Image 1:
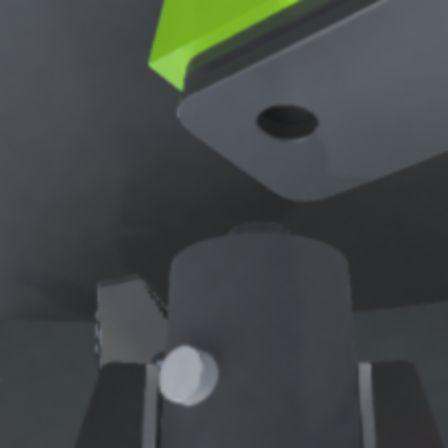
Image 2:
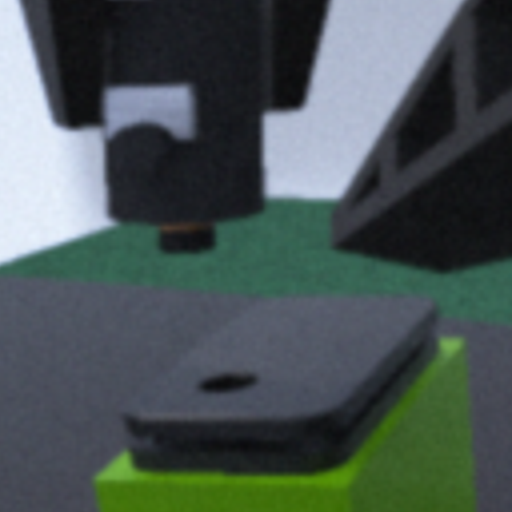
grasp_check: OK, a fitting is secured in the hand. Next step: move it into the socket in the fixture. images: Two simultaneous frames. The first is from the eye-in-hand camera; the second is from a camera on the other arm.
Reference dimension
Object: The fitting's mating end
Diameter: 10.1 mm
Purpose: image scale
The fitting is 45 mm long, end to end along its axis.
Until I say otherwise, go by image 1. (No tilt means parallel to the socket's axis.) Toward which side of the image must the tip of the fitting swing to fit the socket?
Right
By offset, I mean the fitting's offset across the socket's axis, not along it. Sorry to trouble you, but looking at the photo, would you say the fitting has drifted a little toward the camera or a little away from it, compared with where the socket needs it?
toward
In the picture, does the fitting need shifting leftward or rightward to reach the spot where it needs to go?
It needs shifting rightward.
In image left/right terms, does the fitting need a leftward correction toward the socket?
No
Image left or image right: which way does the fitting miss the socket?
Image left
